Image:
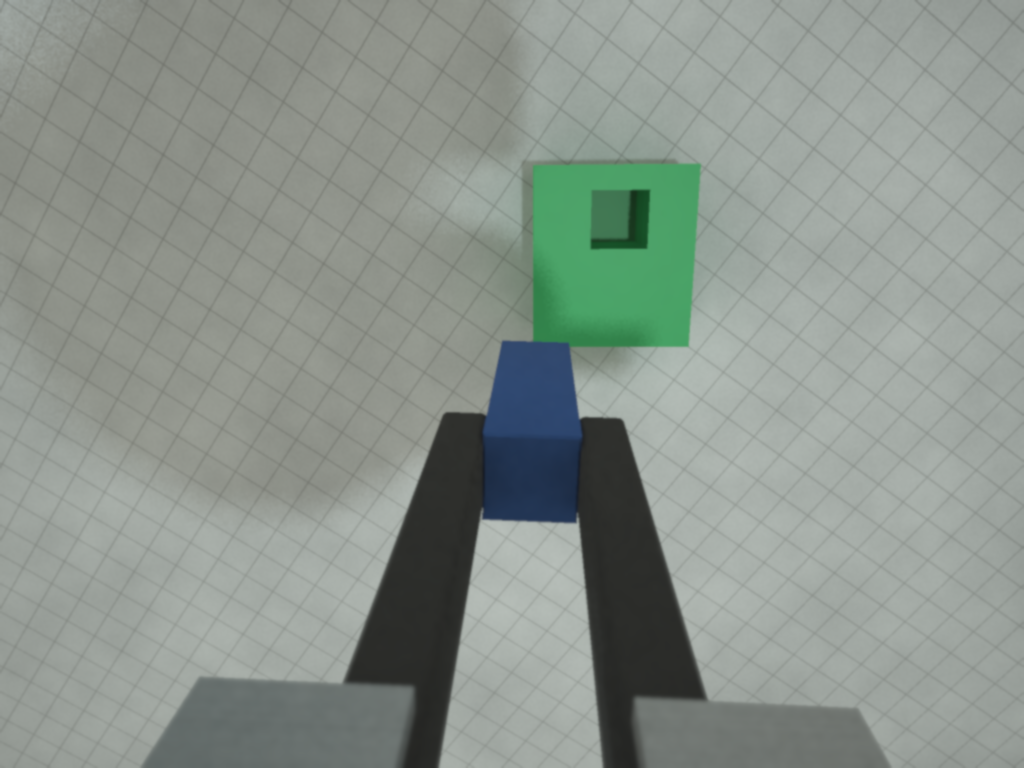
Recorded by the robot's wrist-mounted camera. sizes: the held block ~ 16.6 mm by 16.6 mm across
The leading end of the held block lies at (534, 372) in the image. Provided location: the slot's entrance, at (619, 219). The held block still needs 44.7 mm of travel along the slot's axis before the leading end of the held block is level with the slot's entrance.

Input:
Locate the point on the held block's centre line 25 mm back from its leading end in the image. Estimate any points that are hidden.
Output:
(533, 408)

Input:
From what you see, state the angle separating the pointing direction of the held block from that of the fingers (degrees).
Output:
0

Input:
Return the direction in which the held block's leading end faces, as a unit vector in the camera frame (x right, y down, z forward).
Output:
[0.04, -0.32, 0.95]

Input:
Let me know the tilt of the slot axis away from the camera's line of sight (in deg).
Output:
8

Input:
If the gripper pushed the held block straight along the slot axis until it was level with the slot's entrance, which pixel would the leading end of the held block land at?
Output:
(533, 334)

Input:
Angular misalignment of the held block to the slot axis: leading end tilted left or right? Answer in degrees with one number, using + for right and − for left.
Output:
+1

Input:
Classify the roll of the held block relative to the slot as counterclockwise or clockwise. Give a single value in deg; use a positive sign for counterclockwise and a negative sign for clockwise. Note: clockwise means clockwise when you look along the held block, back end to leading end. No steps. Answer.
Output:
-2

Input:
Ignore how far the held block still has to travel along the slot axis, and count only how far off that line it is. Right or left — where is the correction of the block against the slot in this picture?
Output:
Right

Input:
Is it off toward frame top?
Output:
No

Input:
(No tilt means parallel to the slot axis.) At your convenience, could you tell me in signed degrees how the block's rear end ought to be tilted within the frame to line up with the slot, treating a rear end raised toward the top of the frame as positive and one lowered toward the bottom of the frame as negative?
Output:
+2°

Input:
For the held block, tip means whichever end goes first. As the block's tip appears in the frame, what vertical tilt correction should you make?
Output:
Tip tilted down
